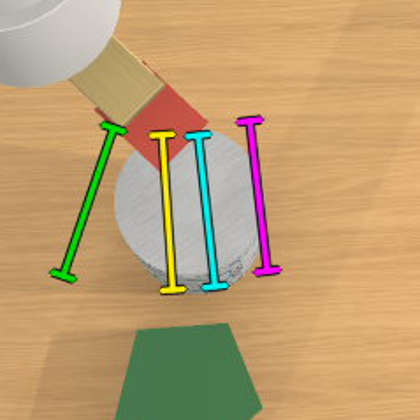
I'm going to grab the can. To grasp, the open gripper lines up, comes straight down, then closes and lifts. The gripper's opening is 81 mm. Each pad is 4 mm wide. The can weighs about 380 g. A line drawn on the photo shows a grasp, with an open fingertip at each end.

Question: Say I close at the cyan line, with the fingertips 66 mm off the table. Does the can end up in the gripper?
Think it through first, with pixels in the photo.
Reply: Open fingertips: [198, 135] and [215, 286]
Way in: clear.
The fingers overlap it by 44 mm from their tips.
Width at the pads: 73 mm
Once gripped, the pads press on it head-on.
Weight: about 380 g
Center of mass: [194, 217], 7 mm horizontally from the middle of where it's gripped
The pads can hold that.
Answer: Yes.
